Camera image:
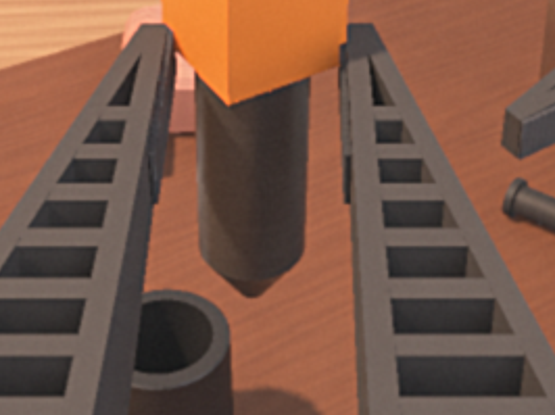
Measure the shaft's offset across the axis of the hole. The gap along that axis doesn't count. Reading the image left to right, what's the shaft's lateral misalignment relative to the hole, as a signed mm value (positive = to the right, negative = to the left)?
+17.5 mm

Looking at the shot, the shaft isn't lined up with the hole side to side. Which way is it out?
Right

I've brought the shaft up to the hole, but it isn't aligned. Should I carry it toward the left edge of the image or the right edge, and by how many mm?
The left edge, 17.5 mm

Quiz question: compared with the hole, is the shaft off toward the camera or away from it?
Toward it
